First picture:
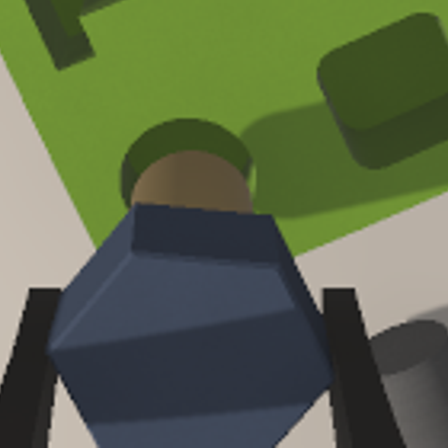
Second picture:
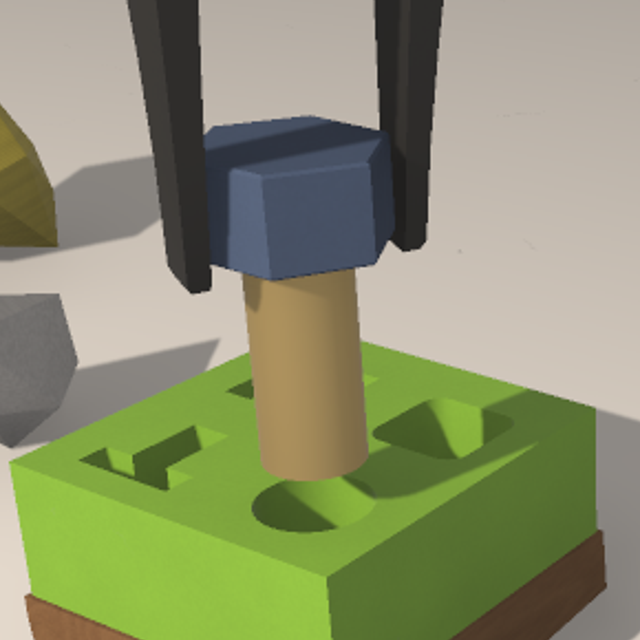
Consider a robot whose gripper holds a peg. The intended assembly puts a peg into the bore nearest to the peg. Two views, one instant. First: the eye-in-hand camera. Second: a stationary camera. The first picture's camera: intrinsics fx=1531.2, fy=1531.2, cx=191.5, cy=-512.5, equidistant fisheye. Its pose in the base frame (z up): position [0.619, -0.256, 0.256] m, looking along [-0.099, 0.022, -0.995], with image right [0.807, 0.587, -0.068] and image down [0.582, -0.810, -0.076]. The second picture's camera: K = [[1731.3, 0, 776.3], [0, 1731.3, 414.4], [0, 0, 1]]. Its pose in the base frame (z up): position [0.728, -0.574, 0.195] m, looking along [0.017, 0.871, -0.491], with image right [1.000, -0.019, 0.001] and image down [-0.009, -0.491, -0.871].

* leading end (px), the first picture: (191, 206)
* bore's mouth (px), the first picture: (187, 181)
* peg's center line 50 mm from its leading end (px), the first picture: (191, 361)
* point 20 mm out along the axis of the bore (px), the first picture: (187, 230)
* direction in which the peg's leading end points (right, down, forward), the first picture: [0.00, 0.11, 0.99]
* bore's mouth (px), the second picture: (314, 502)
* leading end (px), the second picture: (315, 456)
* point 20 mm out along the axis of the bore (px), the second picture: (304, 391)
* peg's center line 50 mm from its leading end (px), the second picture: (288, 157)
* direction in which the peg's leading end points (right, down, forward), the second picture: [-0.04, 0.90, 0.43]
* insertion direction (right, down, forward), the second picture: [-0.04, 0.90, 0.43]
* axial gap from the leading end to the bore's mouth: 9 mm
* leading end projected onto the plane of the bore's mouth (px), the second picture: (319, 503)
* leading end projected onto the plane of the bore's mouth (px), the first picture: (191, 185)

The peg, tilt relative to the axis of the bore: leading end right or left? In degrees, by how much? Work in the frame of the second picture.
0°

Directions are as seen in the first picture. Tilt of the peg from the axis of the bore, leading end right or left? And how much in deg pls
0°

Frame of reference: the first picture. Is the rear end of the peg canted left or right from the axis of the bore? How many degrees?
0°
